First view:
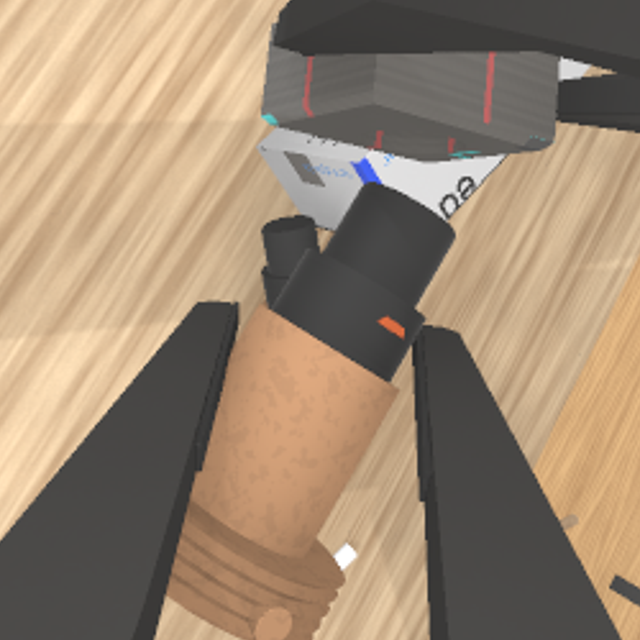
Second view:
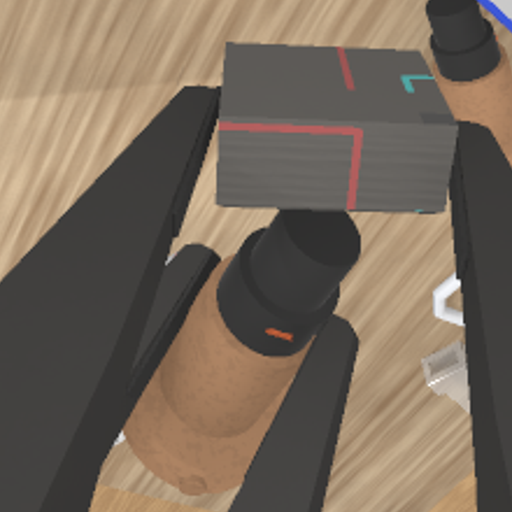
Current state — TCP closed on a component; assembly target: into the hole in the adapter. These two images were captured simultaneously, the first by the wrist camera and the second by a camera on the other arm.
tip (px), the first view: [410, 208]
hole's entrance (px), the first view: [411, 142]
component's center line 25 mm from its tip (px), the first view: [323, 356]
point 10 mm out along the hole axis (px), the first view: [406, 206]
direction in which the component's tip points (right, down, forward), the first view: [0.52, -0.84, 0.13]
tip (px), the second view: [322, 228]
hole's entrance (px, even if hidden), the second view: [339, 162]
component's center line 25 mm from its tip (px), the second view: [262, 311]
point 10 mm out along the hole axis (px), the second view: [334, 212]
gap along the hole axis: 11 mm
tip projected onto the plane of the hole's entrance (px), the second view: [327, 173]
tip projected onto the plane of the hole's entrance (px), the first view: [417, 137]
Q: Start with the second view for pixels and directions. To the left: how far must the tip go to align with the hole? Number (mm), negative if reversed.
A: -2
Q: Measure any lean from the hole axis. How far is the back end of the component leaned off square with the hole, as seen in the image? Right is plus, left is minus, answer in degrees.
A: -23°
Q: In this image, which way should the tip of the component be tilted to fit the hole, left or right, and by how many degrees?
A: Left, 23 degrees
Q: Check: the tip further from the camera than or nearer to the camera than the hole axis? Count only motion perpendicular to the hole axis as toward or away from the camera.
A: nearer
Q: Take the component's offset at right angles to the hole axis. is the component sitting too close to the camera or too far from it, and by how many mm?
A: too close to the camera, 4 mm
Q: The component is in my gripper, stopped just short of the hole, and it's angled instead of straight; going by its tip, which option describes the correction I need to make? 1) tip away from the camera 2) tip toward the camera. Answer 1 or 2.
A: 1
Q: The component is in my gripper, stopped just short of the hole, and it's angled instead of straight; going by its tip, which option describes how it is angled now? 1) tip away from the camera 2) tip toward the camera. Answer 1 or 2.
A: 2
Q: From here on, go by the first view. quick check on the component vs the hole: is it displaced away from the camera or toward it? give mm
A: toward the camera, 4 mm
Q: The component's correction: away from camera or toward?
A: Away from the camera.
